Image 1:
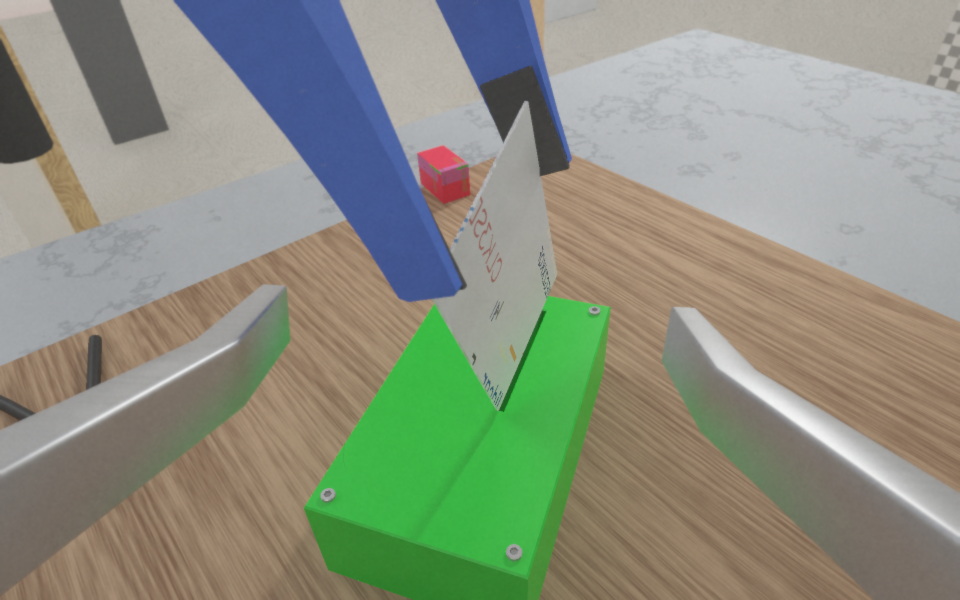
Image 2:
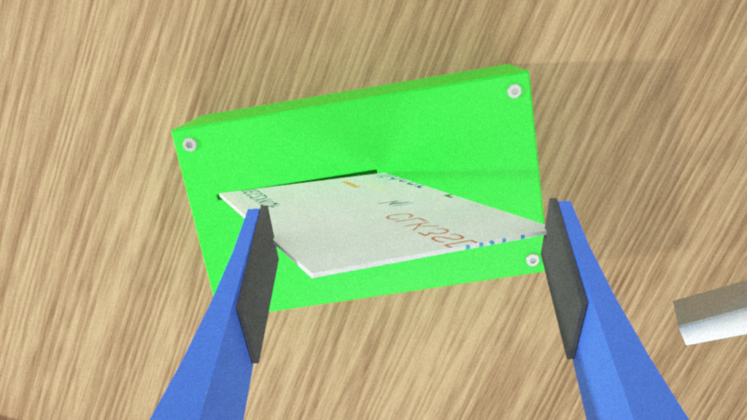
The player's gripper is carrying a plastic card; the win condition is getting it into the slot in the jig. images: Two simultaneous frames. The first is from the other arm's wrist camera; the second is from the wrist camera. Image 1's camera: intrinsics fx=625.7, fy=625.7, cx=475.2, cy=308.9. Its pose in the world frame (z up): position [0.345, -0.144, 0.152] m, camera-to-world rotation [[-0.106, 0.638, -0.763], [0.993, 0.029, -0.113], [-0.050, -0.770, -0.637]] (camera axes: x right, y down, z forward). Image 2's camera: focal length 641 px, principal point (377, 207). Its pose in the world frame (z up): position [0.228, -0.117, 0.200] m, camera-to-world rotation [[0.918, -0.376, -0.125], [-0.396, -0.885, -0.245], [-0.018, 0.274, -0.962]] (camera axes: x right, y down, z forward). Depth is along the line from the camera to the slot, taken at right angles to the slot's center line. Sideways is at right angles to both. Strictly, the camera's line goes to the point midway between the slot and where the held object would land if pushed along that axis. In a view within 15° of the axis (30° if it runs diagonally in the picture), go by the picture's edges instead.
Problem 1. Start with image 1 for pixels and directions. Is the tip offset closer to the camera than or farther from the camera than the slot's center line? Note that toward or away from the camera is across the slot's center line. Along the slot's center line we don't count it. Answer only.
Closer
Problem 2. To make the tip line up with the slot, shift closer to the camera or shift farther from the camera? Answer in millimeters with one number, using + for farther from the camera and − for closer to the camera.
6.4
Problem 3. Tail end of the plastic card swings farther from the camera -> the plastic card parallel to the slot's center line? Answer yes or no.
Yes
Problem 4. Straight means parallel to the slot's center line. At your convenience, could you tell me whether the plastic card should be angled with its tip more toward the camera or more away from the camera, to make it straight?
Toward
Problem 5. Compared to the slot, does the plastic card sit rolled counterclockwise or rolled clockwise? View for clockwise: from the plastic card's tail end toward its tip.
Clockwise
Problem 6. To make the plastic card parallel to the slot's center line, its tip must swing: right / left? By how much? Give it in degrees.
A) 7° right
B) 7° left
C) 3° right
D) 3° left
B
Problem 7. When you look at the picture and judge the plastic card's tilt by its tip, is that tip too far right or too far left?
The tip is too far right.
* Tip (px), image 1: (528, 339)
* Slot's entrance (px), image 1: (524, 355)
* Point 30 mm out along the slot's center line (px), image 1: (524, 291)
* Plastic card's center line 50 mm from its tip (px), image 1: (505, 268)
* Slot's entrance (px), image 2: (296, 185)
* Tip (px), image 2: (306, 183)
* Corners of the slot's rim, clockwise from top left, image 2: (217, 194), (375, 169), (376, 175), (218, 200)
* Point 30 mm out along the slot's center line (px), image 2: (282, 210)
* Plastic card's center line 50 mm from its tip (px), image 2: (370, 215)
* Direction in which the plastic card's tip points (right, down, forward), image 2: [-0.41, -0.18, 0.89]
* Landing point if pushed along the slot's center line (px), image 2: (311, 173)
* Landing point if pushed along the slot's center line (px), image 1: (527, 368)
